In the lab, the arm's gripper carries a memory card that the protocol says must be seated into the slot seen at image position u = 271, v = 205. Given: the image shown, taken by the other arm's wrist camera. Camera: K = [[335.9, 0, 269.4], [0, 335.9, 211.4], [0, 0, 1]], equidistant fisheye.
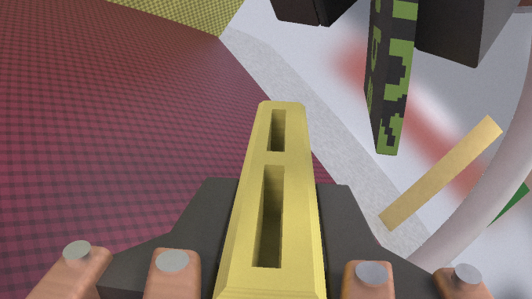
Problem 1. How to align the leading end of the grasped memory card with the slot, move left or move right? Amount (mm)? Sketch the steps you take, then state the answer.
Leading end at [376, 115], slot at [271, 205]
Gap along the axis ≈ 15.4 mm
Pushed straight in, it lands at [356, 211]
Its miss has a component of 85.8 px right
Scale that way ≈ 6.7 px/mm
Offset = 85.8 / 6.7 = 12.8 mm
Answer: left, 12.8 mm
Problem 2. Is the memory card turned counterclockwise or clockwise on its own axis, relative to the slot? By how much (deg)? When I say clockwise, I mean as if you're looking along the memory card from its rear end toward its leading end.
clockwise, 9°
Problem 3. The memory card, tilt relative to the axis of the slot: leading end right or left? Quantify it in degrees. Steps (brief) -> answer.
Leading end at [376, 115]
10 mm back along its center line: [384, 38]
If it were straight, that would be at [388, 39]
The difference has a component of 3.5 px left
At about 8.28 px/mm, that's 3.5 / 8.28 = 0.4 mm
Its rear end leans asin(0.4 / 10) = 2° that way, so its leading end points right
Answer: right, 2°
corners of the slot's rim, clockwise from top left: [264, 164], [284, 165], [281, 268], [251, 266]
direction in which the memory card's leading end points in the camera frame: [0.01, 0.81, 0.59]
